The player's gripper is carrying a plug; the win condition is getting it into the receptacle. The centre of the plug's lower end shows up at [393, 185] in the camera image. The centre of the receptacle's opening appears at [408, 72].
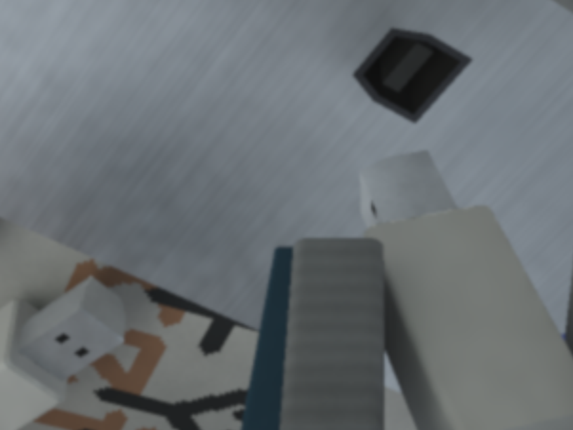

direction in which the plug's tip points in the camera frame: [-0.27, -0.59, 0.76]
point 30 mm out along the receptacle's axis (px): [433, 258]
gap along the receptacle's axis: 11.7 mm
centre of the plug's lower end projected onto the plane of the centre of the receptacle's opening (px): [385, 118]
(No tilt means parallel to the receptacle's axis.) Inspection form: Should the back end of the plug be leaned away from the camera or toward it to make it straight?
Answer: The back end should be leaned 2° away from the camera.
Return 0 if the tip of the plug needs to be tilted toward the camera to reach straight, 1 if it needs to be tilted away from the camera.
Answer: 0
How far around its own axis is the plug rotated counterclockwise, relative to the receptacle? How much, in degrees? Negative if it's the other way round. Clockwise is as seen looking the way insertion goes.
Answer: 36
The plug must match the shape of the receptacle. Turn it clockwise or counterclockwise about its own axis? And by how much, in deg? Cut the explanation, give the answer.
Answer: clockwise, 36°
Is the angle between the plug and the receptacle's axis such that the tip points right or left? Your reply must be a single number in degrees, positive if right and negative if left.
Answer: -12
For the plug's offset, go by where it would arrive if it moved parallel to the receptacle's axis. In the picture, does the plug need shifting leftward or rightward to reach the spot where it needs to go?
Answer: It needs shifting rightward.
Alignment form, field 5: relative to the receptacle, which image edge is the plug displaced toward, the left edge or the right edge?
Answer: Left edge
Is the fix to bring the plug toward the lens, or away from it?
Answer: Toward the lens, 5.9 mm.
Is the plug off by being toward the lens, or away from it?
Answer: Away from the lens, 5.9 mm.
